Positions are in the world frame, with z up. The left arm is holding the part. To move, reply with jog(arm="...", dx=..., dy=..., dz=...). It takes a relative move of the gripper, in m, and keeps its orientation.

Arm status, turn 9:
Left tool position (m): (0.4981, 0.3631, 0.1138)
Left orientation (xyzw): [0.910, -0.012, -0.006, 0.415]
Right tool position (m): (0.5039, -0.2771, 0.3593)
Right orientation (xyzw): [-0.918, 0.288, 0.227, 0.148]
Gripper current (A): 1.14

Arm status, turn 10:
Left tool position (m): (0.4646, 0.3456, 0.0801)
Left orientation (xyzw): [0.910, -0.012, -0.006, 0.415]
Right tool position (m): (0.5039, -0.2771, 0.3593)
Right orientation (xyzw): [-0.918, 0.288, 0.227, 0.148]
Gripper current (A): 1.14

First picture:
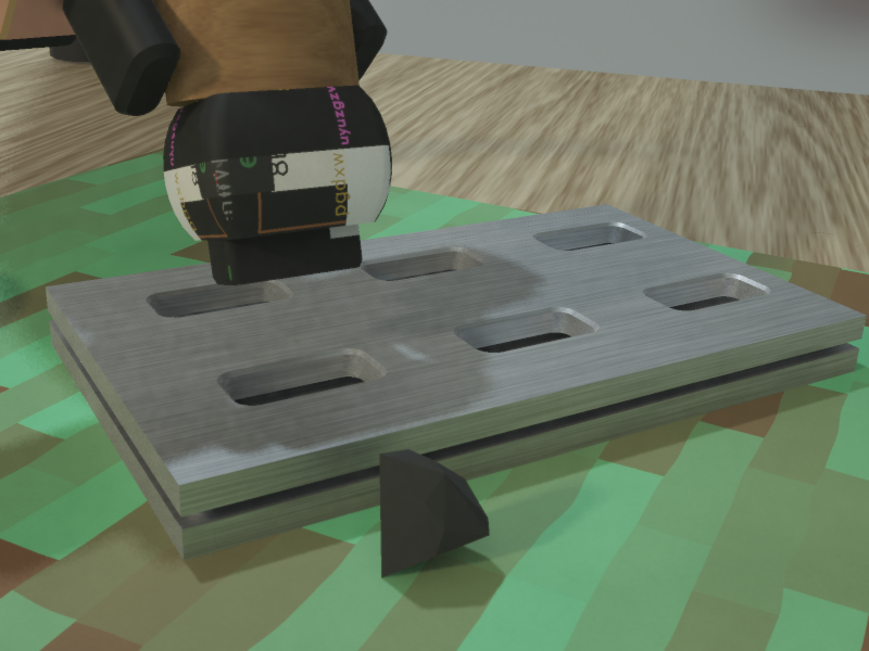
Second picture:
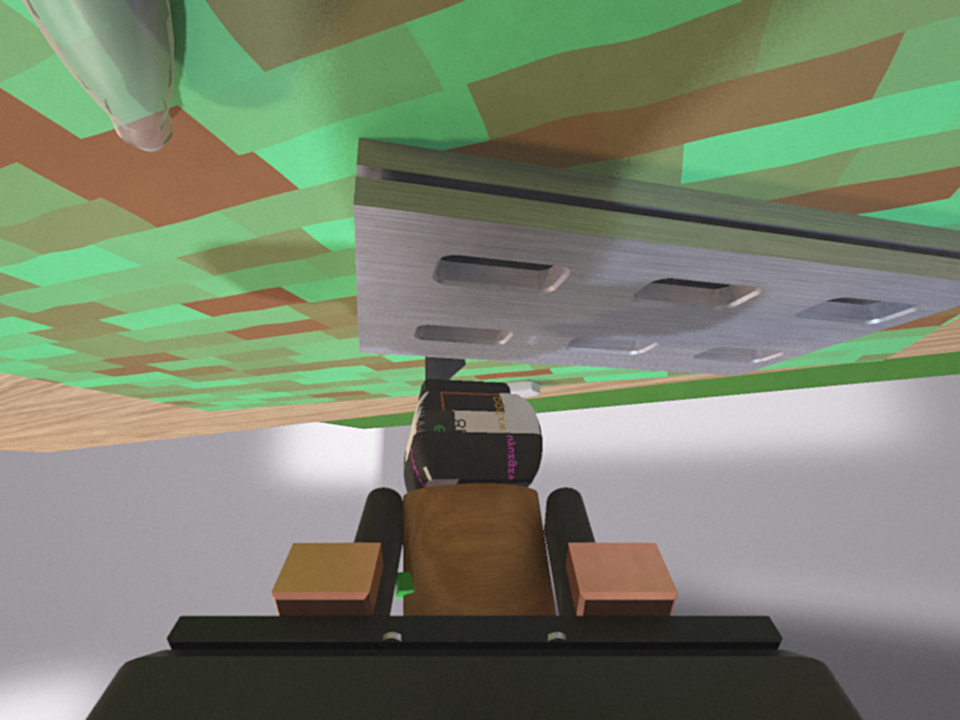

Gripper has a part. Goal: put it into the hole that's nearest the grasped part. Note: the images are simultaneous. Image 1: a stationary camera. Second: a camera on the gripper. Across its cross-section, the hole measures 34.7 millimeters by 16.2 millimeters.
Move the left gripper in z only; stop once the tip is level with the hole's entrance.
jog(arm="left", dx=0.0000, dy=0.0000, dz=-0.0222)

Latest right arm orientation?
[-0.918, 0.288, 0.227, 0.148]
